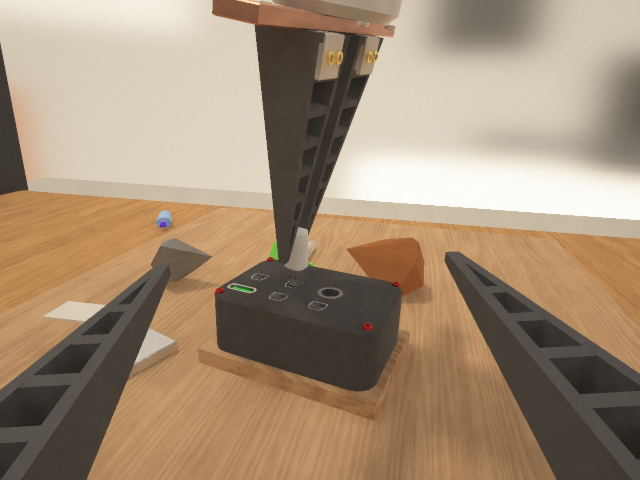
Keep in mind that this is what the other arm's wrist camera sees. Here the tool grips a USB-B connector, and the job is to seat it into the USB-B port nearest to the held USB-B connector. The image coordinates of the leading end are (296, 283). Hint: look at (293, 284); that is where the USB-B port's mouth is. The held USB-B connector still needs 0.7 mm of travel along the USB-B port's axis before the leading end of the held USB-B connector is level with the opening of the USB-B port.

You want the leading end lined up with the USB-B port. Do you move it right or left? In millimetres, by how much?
1.6 mm left
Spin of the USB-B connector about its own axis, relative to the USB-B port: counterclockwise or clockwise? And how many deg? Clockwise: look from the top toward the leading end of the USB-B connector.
Can't tell exactly from this view: probably between 24° clockwise and 11° counterclockwise. I'd look again from closer, or from another side.
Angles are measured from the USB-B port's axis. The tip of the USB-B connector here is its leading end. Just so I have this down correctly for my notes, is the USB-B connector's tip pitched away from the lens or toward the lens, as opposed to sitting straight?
Away
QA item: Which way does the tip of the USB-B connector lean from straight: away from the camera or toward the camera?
The tip leans 8° away from the camera.
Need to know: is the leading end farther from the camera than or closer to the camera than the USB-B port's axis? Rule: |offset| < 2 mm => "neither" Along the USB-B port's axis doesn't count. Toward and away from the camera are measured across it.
neither
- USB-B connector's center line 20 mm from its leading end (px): (296, 253)
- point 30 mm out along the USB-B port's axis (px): (293, 237)
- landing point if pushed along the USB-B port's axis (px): (296, 284)
